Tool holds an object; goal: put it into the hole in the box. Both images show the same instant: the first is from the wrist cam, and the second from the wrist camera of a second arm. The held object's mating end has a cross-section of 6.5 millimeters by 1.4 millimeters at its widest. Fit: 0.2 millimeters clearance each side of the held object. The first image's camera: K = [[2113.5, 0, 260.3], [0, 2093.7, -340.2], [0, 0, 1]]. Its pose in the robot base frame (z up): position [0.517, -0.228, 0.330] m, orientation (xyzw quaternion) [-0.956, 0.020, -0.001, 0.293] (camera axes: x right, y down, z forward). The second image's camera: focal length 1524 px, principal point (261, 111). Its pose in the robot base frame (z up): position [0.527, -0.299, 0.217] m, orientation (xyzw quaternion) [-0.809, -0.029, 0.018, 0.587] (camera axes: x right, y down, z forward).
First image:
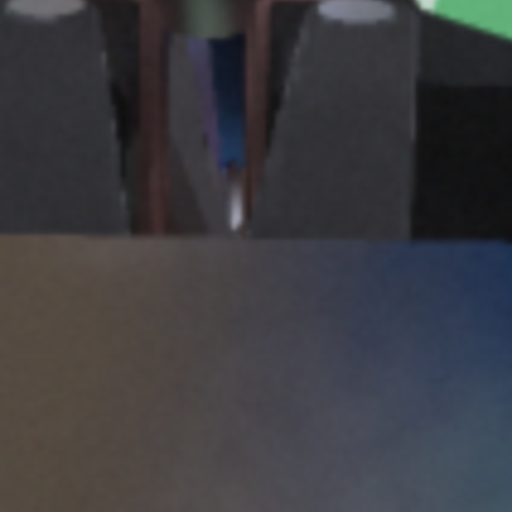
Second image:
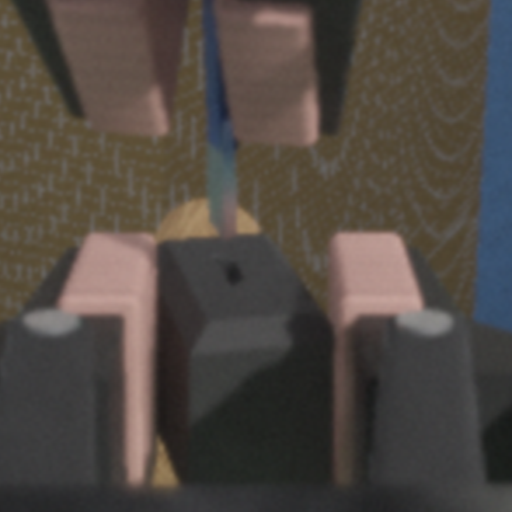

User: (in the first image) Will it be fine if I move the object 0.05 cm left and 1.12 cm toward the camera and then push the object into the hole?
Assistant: Not yet. That move goes the wrong way. Tilt the object's back end 3° right and 5° toward the camera, pivoting on its leading end. Move the object 0.05 cm left and 1.12 cm away from the camera. Then guide it straight in.
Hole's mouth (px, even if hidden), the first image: (222, 108)
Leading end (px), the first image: (227, 195)
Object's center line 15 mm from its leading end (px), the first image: (219, 108)
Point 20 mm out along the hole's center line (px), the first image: (223, 13)
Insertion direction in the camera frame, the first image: [-0.02, 0.56, 0.83]
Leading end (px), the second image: (223, 230)
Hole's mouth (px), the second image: (230, 269)
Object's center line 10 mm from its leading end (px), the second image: (222, 126)
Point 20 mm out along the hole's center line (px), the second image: (236, 83)
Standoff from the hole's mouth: 0.90 cm
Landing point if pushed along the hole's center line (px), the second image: (221, 317)
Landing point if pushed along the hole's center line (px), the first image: (226, 231)
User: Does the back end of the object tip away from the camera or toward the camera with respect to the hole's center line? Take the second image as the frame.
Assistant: Away
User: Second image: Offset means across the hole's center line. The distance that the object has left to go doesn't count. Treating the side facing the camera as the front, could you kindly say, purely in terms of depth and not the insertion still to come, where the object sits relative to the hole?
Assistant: In front of it
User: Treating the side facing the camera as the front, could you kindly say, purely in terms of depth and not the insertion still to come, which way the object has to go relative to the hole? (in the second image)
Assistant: Toward the back
